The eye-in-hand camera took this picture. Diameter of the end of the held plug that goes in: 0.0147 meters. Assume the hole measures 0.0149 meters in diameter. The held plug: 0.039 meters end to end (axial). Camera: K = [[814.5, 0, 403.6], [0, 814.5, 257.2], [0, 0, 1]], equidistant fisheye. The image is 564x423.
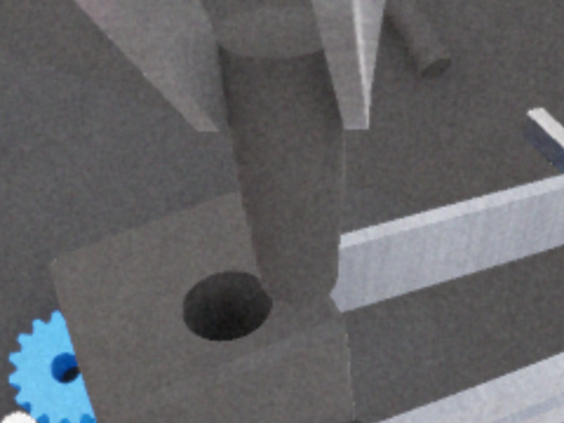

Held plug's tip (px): [299, 277]
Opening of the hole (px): [226, 304]
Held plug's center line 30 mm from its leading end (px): [285, 94]
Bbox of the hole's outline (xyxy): [181, 271, 272, 341]
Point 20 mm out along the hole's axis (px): [205, 213]
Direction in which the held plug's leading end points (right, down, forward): [-0.02, 0.77, 0.63]
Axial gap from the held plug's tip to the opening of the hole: 11 mm
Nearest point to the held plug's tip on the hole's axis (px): [215, 258]
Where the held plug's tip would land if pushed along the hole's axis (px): [305, 325]
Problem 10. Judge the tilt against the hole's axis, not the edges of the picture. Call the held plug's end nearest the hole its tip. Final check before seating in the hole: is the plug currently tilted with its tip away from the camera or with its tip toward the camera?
It is tilted with its tip 6° toward the camera.
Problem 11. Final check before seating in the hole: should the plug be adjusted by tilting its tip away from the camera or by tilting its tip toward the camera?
It should be adjusted by tilting its tip 6° away from the camera.
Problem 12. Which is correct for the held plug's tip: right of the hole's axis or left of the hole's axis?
Right
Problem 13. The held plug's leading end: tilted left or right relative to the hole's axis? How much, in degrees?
Left, 3°
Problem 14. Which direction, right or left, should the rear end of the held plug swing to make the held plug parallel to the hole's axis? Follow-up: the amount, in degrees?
Left, 3°
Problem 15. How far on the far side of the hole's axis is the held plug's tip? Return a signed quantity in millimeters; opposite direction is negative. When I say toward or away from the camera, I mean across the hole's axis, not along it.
-7
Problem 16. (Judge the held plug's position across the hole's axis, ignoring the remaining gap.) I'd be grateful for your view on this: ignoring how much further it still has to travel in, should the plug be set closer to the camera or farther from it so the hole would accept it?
farther
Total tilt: 7°
